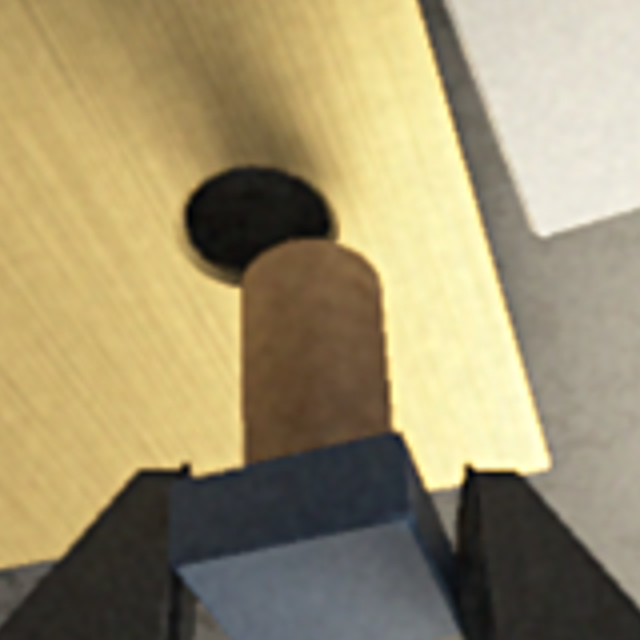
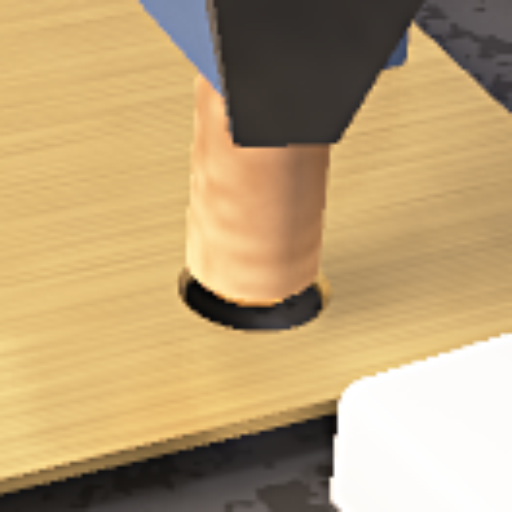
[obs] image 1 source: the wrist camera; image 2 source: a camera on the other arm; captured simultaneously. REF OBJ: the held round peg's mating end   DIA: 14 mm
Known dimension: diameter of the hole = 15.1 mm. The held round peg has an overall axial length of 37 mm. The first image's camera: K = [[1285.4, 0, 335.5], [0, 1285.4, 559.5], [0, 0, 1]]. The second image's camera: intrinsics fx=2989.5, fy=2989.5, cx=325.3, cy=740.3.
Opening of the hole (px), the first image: (256, 231)
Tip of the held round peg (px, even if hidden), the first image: (311, 278)
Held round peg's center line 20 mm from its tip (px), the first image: (318, 437)
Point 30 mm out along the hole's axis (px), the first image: (247, 472)
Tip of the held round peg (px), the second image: (251, 277)
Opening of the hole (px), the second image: (254, 288)
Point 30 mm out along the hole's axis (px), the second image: (272, 37)
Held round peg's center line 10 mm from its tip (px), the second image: (257, 197)
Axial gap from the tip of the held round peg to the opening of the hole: 5.0 mm
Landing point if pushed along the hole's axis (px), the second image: (248, 317)
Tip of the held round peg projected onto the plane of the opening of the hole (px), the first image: (311, 242)
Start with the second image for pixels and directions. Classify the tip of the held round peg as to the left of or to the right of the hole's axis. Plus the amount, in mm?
0.4 mm left
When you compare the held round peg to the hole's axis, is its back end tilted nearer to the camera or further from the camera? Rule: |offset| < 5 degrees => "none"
none
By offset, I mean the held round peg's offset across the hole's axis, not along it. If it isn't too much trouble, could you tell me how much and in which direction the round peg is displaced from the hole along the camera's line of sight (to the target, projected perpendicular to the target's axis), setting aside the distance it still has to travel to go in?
5.7 mm toward the camera
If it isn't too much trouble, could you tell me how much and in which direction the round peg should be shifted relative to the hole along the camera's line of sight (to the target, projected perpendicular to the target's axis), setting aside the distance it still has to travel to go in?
5.7 mm away from the camera
